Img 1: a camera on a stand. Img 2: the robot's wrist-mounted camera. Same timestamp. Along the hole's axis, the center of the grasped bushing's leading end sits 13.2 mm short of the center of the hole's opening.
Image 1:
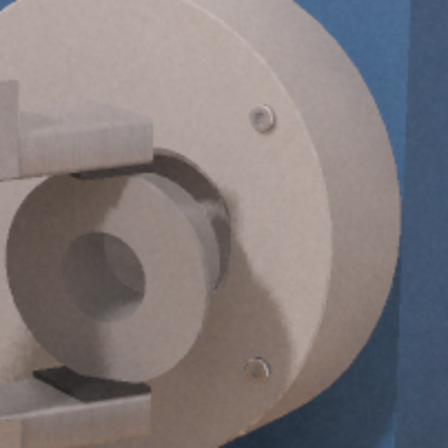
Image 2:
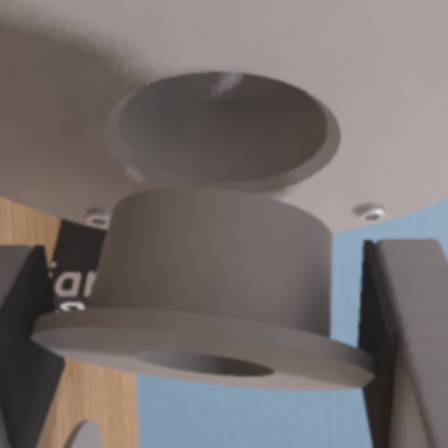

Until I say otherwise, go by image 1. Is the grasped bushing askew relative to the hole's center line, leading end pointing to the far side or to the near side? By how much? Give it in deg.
1 degree to the far side

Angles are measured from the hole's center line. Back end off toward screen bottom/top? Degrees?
Toward screen bottom, 7°

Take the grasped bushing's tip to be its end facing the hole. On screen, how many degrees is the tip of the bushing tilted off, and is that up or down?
7°, up

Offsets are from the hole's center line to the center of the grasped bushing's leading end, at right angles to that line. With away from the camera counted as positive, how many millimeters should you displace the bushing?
4.9 mm

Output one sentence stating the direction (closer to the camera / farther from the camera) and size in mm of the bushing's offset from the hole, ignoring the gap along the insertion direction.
The bushing is 4.9 mm closer to the camera.
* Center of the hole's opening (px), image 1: (156, 235)
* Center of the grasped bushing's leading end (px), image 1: (145, 250)
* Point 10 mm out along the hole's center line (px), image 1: (132, 244)
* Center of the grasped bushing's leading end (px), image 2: (222, 231)
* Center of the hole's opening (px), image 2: (223, 143)
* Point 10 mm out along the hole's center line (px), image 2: (221, 198)
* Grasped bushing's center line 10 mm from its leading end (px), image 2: (213, 296)
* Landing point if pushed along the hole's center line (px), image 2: (224, 159)
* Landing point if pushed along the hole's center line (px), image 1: (176, 238)
